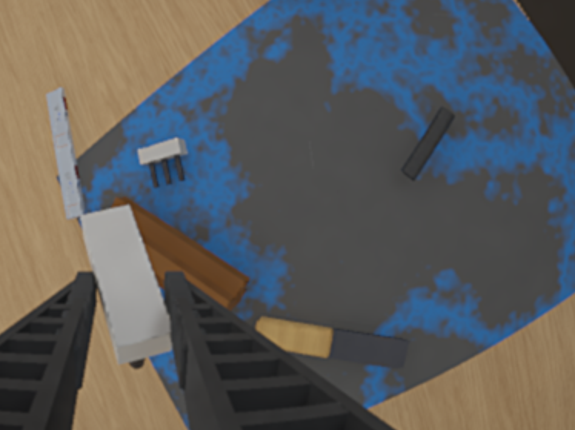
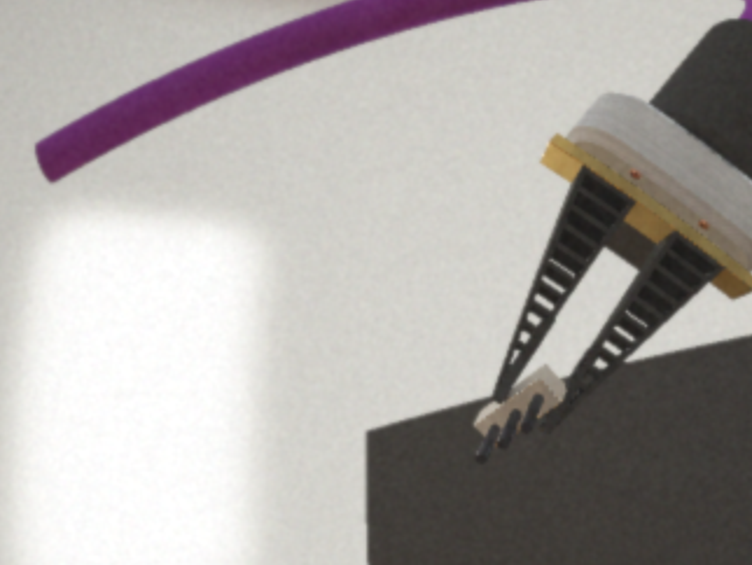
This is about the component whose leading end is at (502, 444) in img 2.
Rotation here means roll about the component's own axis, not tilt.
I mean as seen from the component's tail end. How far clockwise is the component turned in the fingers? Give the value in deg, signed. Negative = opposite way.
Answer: -15.5
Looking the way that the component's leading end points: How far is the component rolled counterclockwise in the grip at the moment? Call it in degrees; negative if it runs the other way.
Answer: 15.5
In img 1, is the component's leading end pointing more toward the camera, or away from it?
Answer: away
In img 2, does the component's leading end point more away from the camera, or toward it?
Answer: toward
